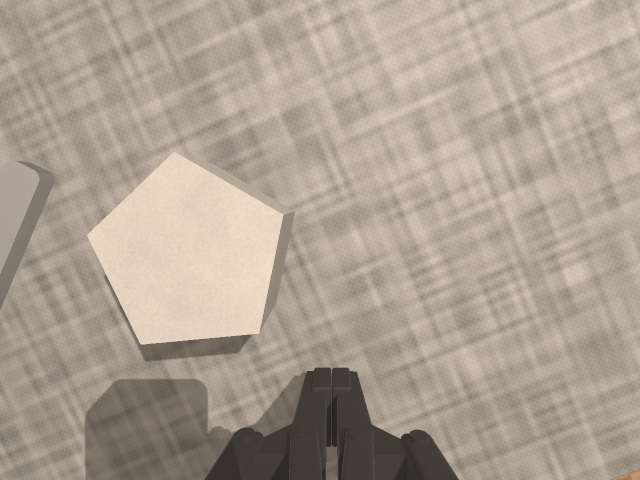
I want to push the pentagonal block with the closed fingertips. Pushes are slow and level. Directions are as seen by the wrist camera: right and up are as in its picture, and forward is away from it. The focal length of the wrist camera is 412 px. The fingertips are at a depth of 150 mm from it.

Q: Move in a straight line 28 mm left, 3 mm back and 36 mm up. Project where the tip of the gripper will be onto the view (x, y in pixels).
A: [252, 295]

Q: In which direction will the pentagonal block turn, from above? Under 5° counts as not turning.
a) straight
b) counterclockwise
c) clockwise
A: a
